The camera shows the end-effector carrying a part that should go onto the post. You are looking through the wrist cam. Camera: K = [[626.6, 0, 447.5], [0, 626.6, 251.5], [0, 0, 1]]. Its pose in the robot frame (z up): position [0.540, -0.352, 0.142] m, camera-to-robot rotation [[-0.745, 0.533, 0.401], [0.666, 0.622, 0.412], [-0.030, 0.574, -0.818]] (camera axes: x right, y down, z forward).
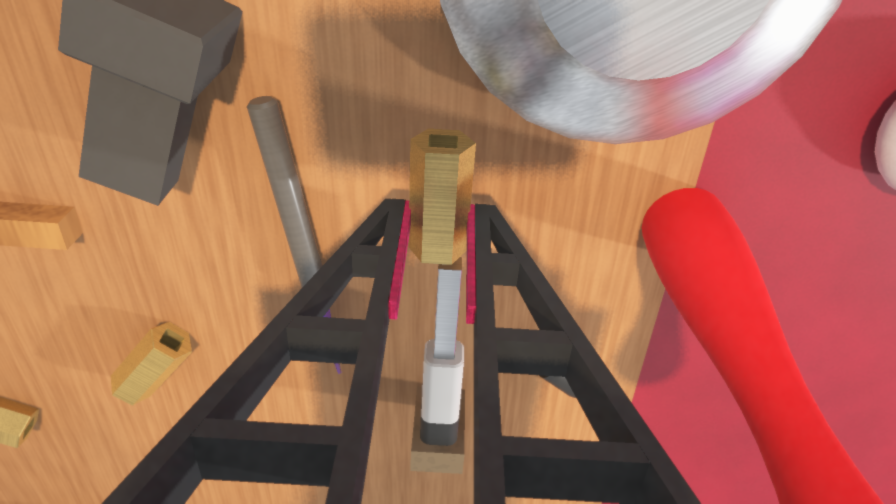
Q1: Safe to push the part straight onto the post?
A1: No. Move the part 0.004 m right and 0.005 m away from the camera. Then guide it straight on.
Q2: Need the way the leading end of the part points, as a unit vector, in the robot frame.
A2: [0.70, 0.71, 0.00]
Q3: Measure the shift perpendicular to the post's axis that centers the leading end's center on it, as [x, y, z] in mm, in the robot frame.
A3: [-2.5, 2.5, -4.8]
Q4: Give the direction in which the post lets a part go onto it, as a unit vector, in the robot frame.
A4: [0.70, 0.71, 0.00]
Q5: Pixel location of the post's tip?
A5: (450, 263)
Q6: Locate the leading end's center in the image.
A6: (437, 249)
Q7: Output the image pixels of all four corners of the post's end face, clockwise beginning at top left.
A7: (439, 255), (462, 256), (461, 270), (438, 269)
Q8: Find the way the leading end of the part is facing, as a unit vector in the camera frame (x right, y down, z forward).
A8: [-0.05, 0.82, 0.57]
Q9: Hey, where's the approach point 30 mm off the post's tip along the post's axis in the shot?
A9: (457, 163)
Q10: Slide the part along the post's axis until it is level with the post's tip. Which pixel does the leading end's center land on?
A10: (436, 272)
